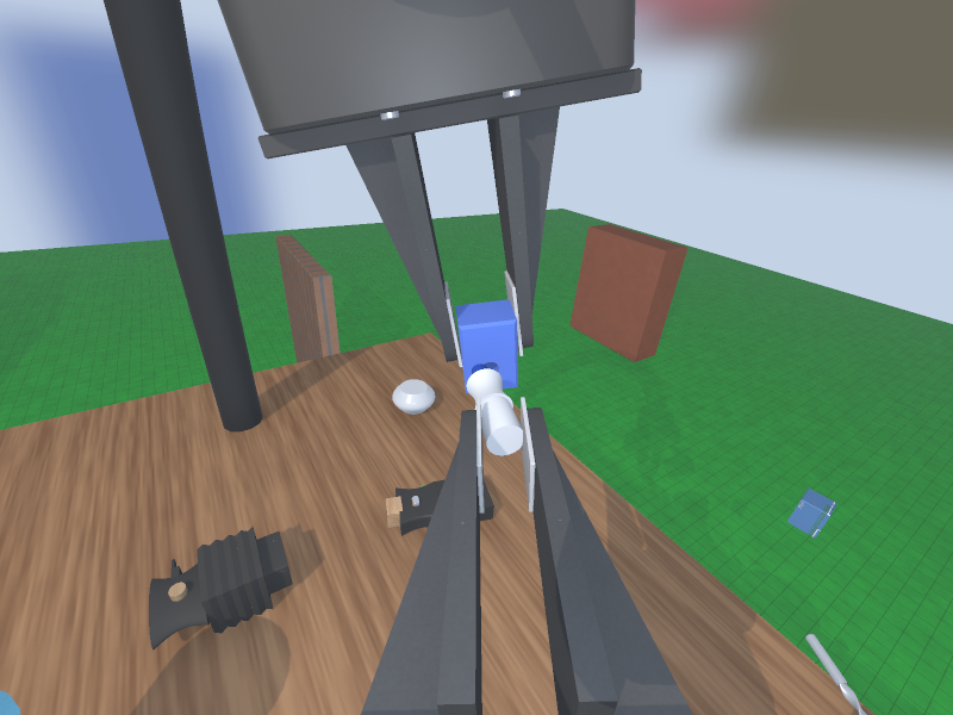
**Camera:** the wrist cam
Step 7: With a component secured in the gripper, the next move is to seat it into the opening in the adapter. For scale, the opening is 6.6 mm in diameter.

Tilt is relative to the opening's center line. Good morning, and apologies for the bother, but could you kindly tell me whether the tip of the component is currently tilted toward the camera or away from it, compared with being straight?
Away
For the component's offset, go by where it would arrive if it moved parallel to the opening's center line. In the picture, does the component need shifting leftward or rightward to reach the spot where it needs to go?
It needs shifting rightward.
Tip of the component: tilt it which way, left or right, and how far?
6.3° to the right
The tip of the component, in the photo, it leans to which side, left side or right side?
left
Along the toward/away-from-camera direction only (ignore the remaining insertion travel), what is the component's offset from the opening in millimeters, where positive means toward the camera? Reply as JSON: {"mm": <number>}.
{"mm": 1}
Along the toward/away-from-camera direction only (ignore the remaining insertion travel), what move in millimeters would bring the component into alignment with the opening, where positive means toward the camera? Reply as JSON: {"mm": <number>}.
{"mm": -1}
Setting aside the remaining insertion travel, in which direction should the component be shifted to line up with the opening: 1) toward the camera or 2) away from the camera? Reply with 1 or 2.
2
